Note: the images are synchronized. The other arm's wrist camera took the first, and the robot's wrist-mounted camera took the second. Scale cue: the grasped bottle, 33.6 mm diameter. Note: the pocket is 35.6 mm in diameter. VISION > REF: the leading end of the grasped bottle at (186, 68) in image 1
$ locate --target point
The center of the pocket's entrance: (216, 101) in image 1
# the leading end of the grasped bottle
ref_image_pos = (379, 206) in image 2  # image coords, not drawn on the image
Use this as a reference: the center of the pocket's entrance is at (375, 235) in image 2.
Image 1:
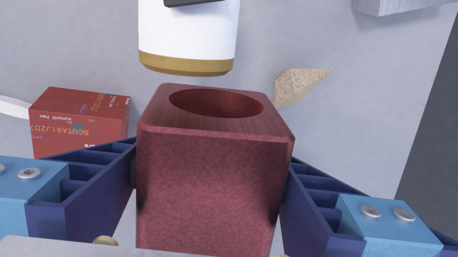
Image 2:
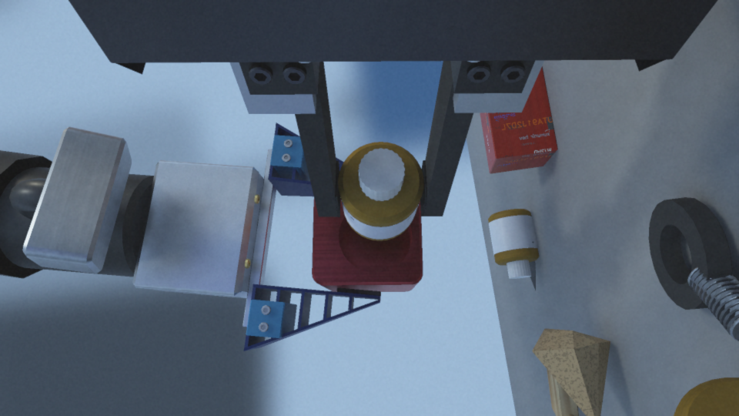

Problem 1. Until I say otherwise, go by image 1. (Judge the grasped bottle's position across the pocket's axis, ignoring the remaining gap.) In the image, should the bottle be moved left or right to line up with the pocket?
Right
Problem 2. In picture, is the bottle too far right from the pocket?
No
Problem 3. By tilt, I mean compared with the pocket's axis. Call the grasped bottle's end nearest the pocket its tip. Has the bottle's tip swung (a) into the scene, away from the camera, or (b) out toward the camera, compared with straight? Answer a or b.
b
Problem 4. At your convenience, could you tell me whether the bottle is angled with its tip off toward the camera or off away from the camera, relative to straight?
Toward
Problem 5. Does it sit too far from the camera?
Yes.
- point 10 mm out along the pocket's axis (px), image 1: (219, 75)
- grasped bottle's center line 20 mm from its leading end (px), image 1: (189, 10)
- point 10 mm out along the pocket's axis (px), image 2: (374, 231)
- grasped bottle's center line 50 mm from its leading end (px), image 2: (381, 171)
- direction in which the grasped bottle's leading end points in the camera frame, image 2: [0.01, 0.25, 0.97]
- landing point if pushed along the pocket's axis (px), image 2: (379, 211)
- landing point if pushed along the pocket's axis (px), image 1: (184, 96)
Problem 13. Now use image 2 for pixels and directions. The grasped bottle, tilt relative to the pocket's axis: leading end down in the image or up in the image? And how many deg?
down, 1°
